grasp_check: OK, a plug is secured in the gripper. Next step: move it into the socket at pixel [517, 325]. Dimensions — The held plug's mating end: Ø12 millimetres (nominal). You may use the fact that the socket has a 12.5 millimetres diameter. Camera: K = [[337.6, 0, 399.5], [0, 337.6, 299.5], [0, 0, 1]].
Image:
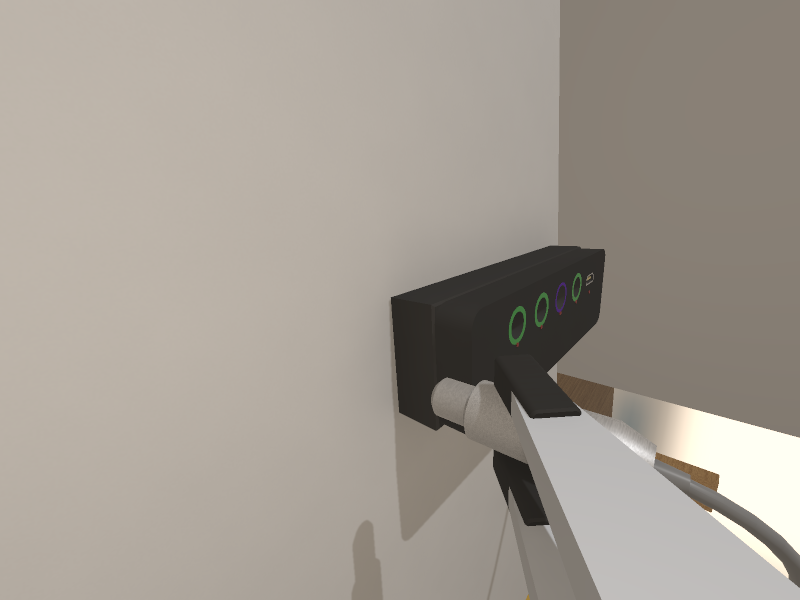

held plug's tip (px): [438, 394]
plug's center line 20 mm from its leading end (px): [498, 416]
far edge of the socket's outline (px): [522, 327]
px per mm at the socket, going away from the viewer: 1.0
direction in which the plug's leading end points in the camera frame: [-0.77, -0.13, 0.63]
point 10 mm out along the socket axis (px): [540, 329]
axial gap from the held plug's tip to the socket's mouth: 1.6 mm
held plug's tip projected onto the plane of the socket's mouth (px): [434, 393]
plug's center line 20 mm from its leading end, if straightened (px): [496, 418]

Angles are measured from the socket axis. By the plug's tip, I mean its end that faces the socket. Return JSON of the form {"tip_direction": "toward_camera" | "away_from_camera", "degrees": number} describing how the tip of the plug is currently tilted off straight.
{"tip_direction": "toward_camera", "degrees": 3}

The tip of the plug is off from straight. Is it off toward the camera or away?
toward

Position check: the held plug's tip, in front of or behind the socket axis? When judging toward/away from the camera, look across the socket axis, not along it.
in front
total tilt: 3°
